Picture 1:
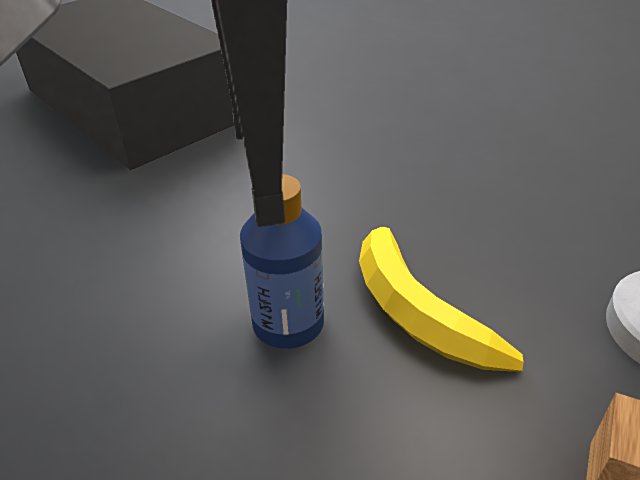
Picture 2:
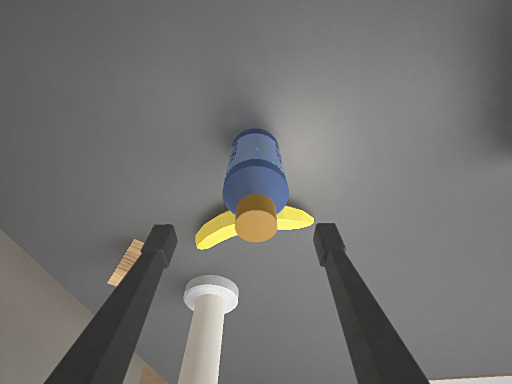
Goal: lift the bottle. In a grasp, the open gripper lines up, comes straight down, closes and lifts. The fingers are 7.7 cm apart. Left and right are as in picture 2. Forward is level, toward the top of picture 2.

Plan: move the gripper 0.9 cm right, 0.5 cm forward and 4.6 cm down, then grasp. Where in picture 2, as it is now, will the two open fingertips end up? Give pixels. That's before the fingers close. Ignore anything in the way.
[205, 182] and [312, 182]

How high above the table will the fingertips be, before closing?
8.7 cm

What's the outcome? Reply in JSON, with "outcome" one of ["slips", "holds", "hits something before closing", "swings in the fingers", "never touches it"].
{"outcome": "slips"}
